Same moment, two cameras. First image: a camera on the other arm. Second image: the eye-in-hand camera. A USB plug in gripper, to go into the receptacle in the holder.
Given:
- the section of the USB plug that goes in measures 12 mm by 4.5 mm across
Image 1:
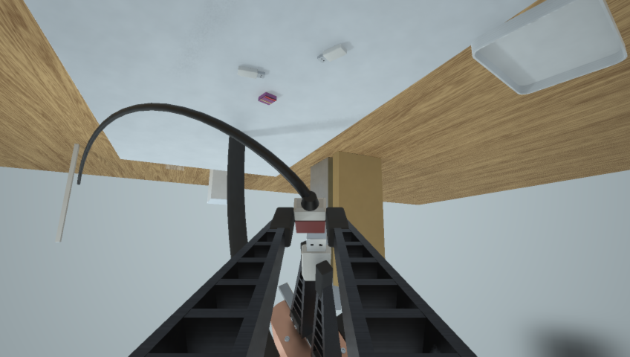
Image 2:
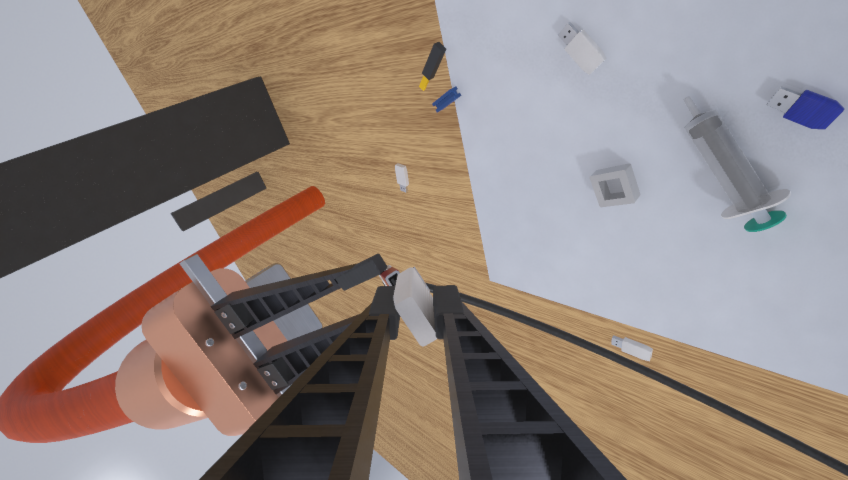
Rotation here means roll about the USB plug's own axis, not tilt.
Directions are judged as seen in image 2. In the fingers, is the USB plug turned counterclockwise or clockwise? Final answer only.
counterclockwise
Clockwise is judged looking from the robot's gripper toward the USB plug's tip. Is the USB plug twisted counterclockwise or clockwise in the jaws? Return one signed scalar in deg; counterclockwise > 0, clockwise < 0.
+31
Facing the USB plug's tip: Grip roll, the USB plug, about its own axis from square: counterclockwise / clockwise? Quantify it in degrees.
clockwise, 31°
